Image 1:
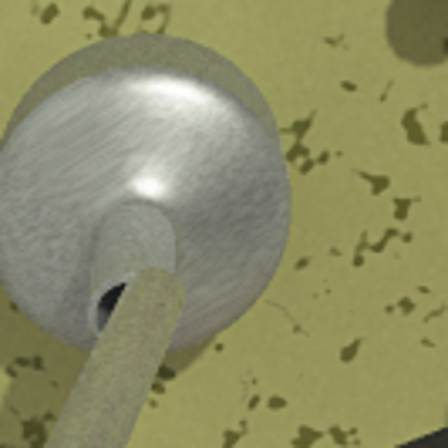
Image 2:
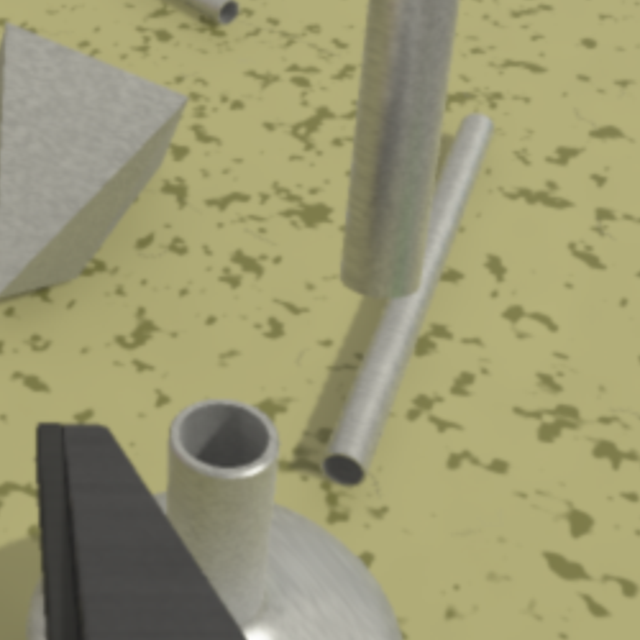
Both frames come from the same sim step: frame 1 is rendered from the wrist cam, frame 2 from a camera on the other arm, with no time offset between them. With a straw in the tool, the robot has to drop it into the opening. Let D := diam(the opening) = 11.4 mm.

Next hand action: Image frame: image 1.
Swing the straw's tail end 10 degrees right, pivoting on its leading end. Move the straw 3.2 mm left and 15.4 mm away from the camera. Then slide it straight in.
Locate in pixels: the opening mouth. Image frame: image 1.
(131, 315)
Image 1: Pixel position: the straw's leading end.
(154, 296)
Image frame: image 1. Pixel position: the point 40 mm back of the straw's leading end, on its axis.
(92, 431)
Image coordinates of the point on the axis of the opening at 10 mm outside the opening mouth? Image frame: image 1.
(130, 342)
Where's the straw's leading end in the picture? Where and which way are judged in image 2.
(379, 279)
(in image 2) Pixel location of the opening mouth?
(223, 435)
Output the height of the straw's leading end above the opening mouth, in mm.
28.3 mm
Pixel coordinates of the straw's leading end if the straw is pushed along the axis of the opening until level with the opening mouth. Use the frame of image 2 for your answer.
(351, 457)
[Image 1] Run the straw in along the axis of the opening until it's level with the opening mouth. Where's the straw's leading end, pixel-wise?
(155, 221)
